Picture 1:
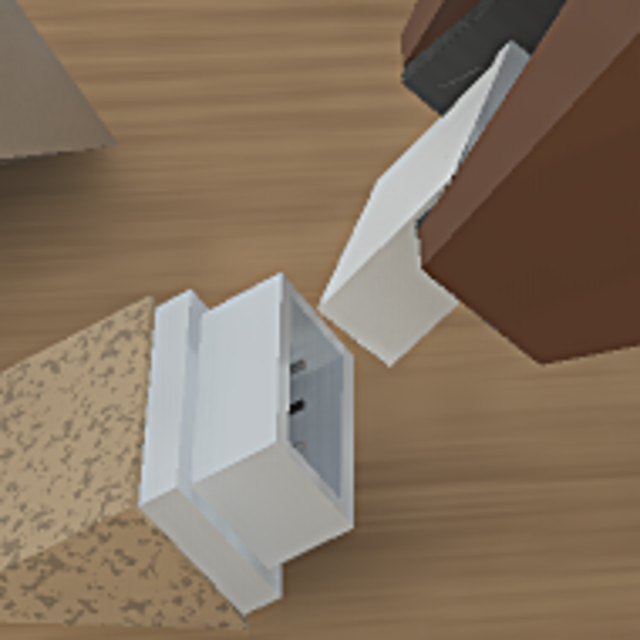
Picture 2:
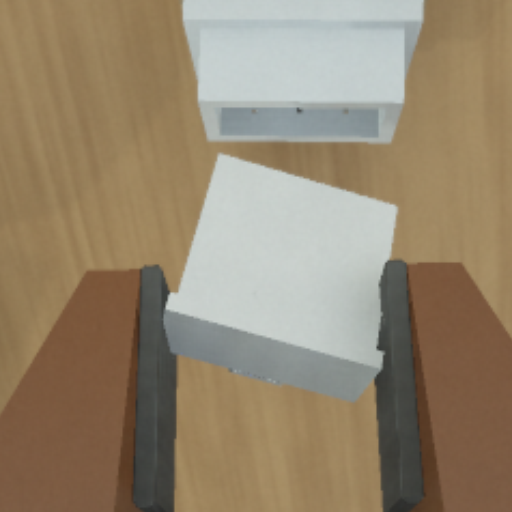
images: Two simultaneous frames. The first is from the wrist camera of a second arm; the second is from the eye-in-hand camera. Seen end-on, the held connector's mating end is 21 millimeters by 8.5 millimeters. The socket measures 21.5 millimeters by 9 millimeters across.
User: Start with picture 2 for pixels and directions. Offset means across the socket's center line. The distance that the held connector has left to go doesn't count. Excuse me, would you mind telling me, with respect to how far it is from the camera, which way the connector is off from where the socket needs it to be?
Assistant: Too near the camera

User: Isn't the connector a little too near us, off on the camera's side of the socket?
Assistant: Yes

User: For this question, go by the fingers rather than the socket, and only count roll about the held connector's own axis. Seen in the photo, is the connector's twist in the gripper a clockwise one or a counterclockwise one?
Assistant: It's a clockwise twist.

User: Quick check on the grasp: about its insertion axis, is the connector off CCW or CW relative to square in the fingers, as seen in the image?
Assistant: CW

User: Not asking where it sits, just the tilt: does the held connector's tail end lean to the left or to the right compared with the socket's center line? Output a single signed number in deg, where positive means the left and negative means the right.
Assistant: 8.9

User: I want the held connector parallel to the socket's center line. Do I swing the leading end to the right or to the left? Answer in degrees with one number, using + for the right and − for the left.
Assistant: -8.9

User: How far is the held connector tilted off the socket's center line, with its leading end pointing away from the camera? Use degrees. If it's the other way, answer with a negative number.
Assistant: 21.7

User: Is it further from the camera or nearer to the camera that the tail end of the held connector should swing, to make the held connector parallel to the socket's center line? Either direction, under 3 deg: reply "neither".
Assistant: Further

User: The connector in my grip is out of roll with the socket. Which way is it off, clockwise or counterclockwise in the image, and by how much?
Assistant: Clockwise, by 11.4°.

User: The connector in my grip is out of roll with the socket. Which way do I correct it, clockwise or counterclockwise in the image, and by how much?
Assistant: Counterclockwise, by 11.4°.

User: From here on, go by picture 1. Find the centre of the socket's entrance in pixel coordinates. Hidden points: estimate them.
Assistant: (316, 396)

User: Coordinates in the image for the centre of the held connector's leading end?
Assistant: (382, 271)

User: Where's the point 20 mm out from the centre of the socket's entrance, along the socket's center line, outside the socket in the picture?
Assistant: (494, 305)

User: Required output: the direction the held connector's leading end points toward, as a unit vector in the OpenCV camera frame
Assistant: [-0.58, 0.56, 0.59]

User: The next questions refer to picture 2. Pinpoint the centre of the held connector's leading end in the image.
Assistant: (300, 200)

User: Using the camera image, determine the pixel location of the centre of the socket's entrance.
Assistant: (299, 122)

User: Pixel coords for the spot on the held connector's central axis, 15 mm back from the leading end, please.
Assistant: (276, 307)

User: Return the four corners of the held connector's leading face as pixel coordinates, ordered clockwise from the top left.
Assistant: (219, 151), (397, 204), (373, 245), (208, 197)

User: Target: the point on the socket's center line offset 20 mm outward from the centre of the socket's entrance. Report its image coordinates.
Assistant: (296, 273)

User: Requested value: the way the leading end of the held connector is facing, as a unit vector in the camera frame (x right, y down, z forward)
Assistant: [0.20, -0.86, 0.48]

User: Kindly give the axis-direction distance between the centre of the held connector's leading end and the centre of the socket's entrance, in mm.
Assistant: 13 mm

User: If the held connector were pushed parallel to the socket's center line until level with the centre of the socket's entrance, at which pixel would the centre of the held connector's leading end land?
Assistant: (302, 92)

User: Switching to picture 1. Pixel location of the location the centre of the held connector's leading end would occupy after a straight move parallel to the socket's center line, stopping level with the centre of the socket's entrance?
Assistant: (263, 334)

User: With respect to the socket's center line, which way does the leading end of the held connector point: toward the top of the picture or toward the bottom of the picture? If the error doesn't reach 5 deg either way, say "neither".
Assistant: Down

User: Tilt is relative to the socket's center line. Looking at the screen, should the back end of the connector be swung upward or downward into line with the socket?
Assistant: downward
